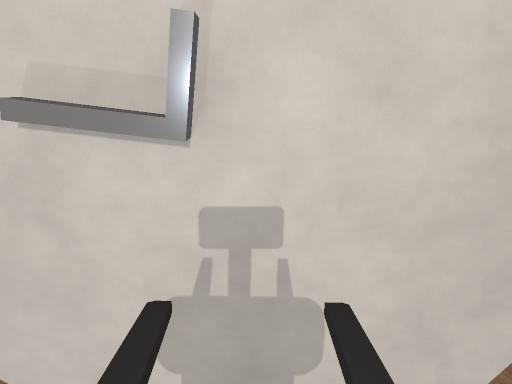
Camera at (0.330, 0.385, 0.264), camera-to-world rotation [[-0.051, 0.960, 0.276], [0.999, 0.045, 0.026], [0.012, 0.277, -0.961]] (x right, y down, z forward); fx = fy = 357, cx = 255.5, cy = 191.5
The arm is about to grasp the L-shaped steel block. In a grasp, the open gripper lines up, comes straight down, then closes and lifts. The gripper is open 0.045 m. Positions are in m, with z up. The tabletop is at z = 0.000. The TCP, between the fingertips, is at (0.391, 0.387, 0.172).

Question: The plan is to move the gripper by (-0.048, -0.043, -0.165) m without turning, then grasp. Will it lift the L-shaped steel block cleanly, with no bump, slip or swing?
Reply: Yes.

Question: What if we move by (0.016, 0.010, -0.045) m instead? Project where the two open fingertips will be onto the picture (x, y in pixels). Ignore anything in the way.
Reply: (219, 279) and (324, 280)

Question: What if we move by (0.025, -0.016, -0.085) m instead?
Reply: (177, 253) and (260, 254)
